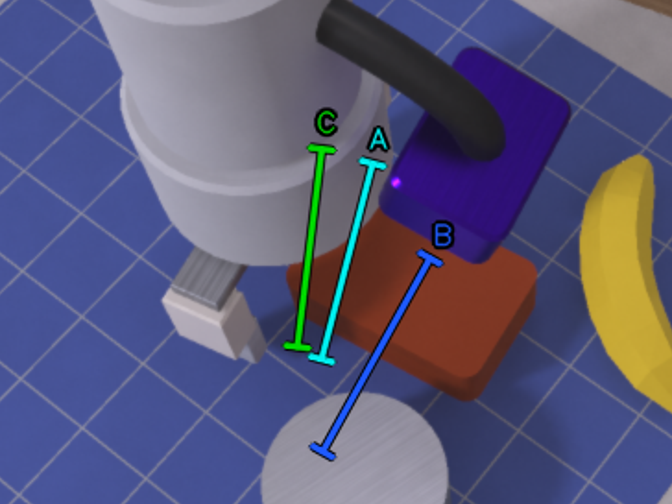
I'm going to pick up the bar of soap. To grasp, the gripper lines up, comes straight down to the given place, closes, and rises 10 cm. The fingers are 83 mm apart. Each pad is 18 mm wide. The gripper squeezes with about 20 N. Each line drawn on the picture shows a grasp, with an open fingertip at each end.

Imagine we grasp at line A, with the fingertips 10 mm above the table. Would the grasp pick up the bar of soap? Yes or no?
Yes
